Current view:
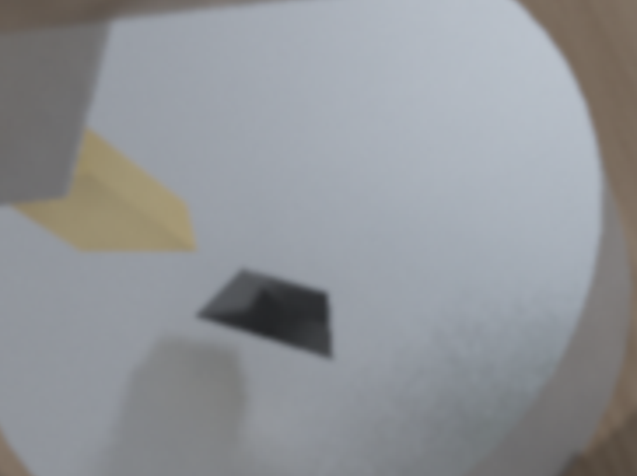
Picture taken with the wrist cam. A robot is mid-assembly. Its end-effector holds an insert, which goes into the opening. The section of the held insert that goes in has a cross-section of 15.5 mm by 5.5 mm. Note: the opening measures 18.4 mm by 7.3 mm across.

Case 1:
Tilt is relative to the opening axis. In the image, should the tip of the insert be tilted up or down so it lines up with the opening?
up

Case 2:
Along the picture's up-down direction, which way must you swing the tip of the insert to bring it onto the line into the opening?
Upward

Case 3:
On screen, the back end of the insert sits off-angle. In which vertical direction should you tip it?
Down

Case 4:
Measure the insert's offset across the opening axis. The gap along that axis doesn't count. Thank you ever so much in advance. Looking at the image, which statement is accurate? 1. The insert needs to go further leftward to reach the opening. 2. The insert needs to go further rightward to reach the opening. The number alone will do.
2

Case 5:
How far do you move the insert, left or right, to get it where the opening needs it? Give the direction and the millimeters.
8.8 mm right

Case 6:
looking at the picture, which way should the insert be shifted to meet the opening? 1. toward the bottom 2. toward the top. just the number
1

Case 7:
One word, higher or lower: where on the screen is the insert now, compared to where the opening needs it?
higher

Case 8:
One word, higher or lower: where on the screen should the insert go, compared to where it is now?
lower

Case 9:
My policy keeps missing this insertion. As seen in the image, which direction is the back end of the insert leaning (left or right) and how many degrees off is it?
Left, 8 degrees

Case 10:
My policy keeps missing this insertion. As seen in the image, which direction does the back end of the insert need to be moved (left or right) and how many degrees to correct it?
Right, 8 degrees

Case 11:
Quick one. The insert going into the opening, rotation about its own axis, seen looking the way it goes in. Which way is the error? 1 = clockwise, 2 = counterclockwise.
2

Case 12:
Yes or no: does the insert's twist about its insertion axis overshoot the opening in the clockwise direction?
No
